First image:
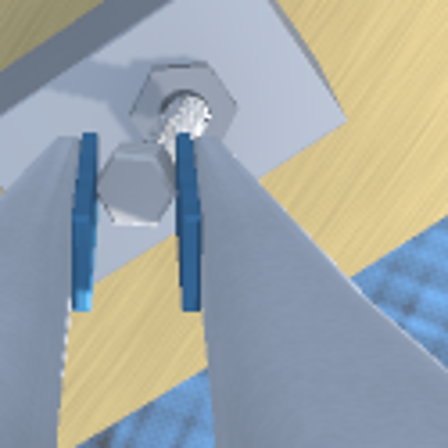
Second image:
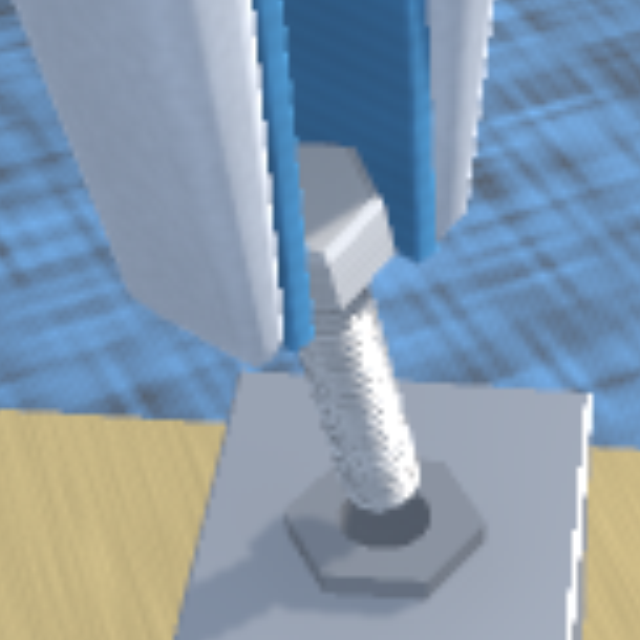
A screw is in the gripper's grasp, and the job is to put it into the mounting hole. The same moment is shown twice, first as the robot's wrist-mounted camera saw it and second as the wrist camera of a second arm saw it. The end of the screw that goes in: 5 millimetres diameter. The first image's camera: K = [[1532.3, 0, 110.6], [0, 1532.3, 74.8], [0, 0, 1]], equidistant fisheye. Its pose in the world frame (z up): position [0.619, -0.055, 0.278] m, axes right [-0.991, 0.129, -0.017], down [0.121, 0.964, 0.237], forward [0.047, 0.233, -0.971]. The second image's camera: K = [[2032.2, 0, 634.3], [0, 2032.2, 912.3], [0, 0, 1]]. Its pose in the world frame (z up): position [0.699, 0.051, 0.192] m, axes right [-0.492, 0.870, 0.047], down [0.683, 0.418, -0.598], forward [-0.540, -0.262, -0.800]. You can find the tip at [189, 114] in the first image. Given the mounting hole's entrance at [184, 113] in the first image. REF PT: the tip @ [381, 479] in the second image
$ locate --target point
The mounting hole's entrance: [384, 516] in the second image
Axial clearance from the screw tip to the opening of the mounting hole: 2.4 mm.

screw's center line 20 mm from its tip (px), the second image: [316, 262]
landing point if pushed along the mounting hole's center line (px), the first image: [188, 109]
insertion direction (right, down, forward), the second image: [-0.05, 0.60, 0.80]
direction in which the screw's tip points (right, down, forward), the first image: [0.27, -0.29, 0.92]
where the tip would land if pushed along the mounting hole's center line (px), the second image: [383, 508]
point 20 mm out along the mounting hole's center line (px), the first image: [189, 163]
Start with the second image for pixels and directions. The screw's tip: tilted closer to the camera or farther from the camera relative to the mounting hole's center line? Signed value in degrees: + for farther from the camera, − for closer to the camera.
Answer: 13
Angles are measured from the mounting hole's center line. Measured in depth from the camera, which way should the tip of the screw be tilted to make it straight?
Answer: Toward the camera
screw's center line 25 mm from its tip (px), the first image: [133, 191]
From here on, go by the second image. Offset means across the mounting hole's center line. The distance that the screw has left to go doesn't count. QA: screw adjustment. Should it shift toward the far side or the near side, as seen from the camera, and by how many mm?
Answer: Near side, 0.7 mm
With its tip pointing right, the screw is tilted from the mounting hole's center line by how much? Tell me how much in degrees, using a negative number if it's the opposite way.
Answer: 8
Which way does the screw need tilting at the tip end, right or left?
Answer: Left
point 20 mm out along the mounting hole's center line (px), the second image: [365, 244]
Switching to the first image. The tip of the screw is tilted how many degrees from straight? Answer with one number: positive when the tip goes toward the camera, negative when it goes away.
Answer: +2°
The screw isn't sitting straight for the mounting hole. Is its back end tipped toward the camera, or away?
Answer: Away
